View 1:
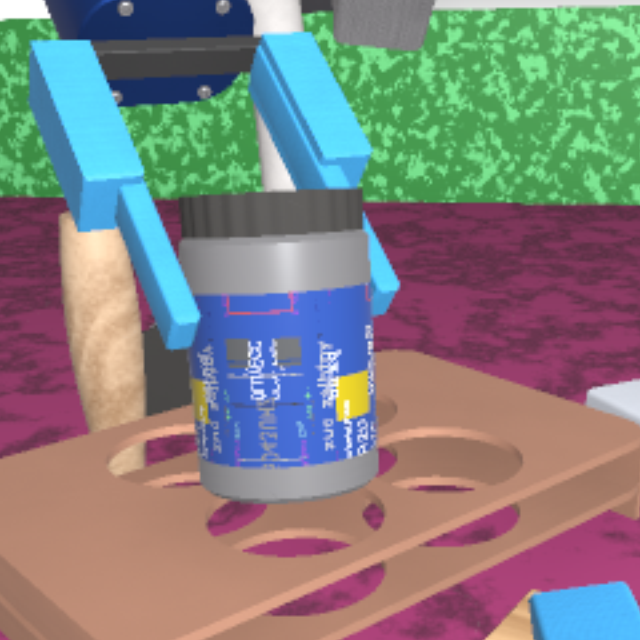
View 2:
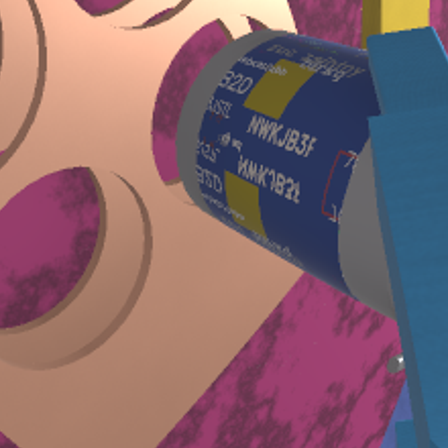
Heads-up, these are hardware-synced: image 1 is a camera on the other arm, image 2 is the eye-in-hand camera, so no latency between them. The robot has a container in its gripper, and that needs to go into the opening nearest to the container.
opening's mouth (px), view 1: [295, 513]
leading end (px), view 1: [290, 479]
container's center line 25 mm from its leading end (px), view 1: [285, 405]
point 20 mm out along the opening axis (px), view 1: [292, 458]
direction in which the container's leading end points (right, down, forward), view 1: [0.05, 0.96, 0.29]
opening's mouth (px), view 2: [226, 112]
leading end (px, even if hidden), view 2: [256, 126]
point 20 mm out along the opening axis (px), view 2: [277, 128]
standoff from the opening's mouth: 12.2 mm
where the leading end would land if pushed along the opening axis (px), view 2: [225, 116]
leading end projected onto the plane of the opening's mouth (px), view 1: [291, 512]

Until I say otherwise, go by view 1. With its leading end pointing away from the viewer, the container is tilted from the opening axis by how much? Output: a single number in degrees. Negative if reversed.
-9

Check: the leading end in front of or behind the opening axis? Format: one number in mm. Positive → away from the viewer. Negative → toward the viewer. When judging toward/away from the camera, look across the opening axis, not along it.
0.3
